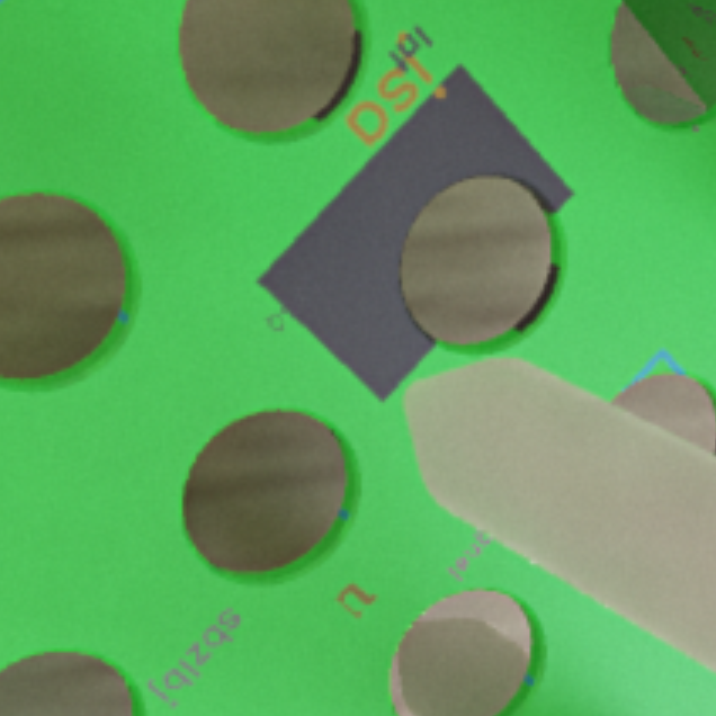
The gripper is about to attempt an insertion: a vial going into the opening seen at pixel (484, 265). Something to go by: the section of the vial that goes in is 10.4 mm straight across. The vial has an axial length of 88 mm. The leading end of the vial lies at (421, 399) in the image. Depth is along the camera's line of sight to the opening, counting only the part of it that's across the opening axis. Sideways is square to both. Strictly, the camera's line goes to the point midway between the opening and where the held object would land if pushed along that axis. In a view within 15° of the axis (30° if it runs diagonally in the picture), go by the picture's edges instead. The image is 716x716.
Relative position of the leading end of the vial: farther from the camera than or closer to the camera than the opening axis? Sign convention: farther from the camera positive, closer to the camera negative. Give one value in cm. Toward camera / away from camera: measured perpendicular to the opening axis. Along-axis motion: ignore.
-0.74
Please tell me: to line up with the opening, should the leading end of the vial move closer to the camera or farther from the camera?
Farther
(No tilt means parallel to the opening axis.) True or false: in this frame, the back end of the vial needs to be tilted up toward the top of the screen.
False
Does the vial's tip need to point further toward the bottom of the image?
No
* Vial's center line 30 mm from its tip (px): (681, 542)
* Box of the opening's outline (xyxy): [403, 178, 563, 351]
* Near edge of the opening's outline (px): (417, 222)
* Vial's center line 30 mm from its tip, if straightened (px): (673, 564)
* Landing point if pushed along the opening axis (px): (327, 337)
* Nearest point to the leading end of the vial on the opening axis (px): (585, 322)
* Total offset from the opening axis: 1.22 cm
